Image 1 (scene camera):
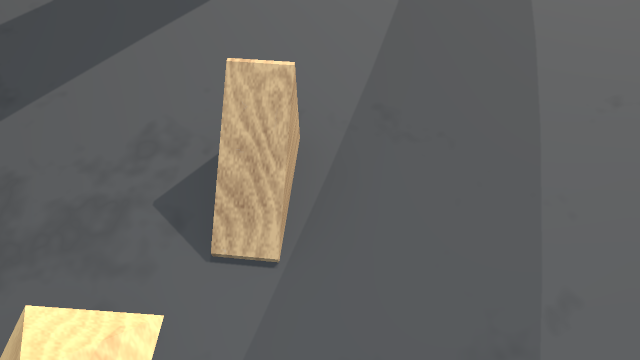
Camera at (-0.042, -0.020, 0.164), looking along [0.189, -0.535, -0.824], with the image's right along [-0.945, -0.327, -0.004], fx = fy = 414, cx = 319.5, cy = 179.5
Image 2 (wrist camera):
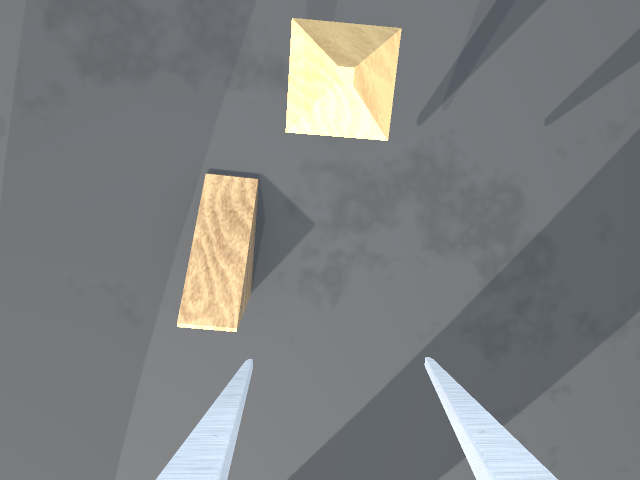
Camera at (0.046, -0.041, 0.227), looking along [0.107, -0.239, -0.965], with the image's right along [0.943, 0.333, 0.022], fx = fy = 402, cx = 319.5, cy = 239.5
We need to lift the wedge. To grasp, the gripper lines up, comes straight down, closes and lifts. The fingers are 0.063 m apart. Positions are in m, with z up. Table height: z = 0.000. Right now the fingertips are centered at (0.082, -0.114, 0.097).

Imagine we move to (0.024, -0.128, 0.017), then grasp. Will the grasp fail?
No.

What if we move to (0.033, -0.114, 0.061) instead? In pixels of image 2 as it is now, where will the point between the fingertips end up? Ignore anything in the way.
(228, 284)
